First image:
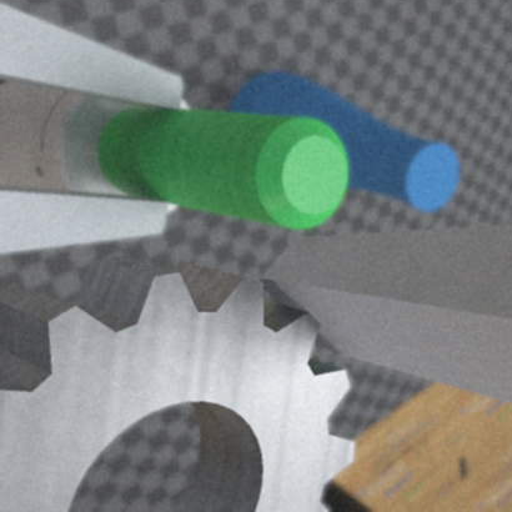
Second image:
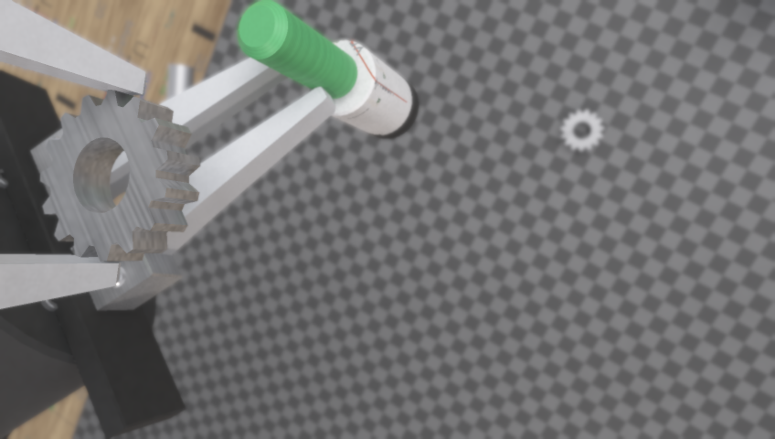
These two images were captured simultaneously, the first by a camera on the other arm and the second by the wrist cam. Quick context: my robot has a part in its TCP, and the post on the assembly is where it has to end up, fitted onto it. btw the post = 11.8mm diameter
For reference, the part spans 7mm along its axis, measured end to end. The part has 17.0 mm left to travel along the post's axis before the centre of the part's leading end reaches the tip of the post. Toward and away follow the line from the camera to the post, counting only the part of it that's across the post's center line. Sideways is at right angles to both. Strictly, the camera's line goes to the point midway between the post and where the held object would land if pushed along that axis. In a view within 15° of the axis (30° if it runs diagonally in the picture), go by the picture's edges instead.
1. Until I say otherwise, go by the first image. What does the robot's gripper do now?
Move the part 26 mm up in the image and 21 mm away from the camera. Then push it straight on.
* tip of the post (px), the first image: (315, 175)
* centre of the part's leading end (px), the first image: (111, 467)
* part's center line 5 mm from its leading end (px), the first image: (152, 491)
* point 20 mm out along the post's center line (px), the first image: (461, 195)
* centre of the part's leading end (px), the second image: (136, 180)
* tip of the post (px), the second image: (256, 26)
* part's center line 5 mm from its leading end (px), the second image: (112, 177)
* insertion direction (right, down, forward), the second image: [0.37, 0.04, 0.93]
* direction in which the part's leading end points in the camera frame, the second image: [0.37, 0.05, 0.93]
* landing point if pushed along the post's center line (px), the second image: (202, 190)
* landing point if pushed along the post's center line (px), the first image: (0, 400)
